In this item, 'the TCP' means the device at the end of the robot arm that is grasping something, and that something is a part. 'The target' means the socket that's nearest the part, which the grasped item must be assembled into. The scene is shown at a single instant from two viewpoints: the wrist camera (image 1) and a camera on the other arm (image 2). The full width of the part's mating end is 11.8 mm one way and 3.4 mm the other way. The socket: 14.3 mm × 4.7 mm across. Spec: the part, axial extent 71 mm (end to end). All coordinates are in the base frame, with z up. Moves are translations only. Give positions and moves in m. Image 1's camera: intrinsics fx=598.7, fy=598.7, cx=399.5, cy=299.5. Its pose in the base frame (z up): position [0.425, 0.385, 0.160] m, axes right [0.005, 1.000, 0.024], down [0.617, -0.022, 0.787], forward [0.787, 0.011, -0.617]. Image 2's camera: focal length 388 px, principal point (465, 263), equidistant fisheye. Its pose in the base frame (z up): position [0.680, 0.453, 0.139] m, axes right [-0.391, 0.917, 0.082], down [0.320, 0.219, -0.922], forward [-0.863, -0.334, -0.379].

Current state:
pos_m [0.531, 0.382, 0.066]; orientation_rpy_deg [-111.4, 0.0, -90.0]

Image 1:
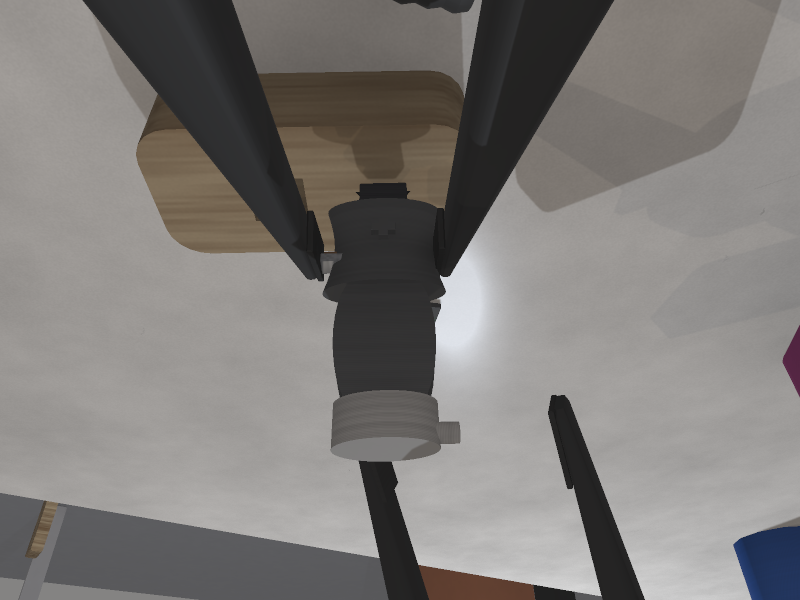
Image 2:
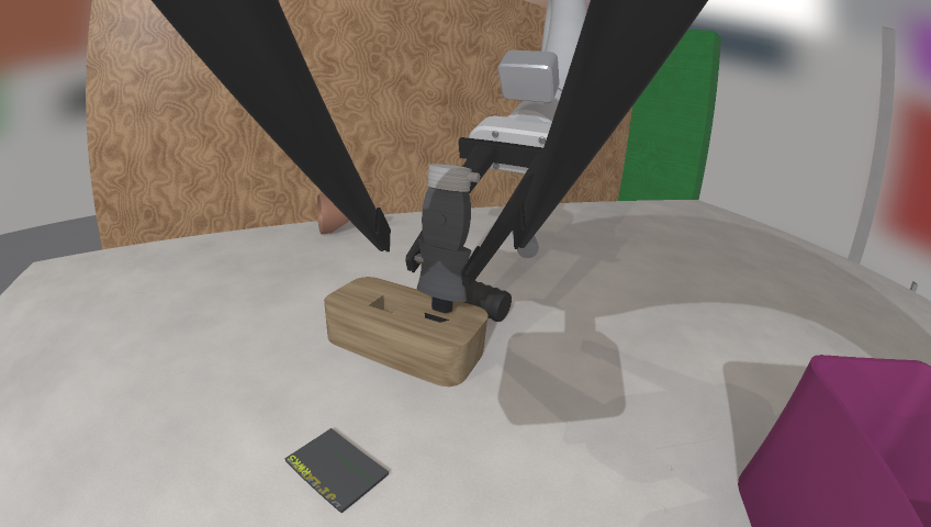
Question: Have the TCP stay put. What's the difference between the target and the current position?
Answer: [0.000, 0.000, 0.000]
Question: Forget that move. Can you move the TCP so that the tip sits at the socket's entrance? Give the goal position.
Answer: [0.536, 0.382, 0.064]
